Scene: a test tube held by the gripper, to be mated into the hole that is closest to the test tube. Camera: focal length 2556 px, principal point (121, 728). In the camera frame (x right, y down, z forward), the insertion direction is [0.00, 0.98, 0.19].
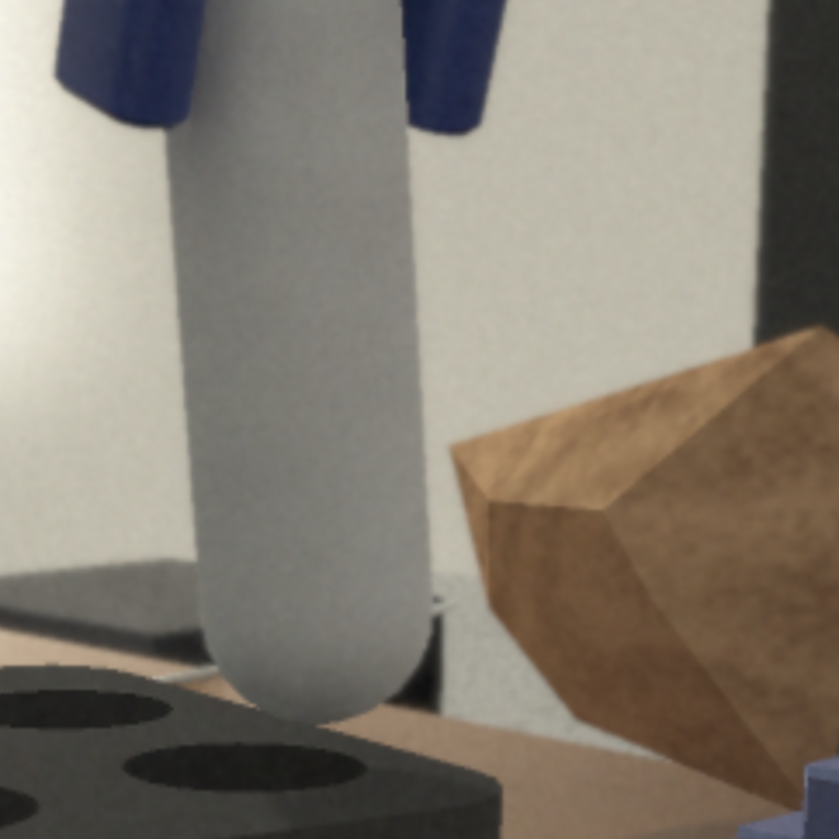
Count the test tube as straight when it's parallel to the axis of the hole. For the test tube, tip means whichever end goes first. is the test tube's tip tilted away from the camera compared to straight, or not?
yes
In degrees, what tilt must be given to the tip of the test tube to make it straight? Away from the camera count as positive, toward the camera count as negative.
-2°
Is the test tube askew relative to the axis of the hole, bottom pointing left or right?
Right
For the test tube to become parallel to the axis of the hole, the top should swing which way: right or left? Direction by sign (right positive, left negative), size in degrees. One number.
4
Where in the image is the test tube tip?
(323, 719)
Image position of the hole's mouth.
(244, 766)
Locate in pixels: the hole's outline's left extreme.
(122, 765)
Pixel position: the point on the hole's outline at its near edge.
(241, 792)
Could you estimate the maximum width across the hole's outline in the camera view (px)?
244 px
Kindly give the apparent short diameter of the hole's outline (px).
50 px
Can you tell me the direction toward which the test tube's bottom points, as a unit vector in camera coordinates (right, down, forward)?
[0.08, 0.97, 0.22]
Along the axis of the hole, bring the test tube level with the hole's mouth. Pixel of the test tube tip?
(323, 760)
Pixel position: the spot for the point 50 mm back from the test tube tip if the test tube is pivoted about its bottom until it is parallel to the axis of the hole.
(331, 122)
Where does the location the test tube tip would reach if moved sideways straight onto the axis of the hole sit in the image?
(244, 724)
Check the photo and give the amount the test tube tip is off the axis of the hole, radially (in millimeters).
7.4 mm
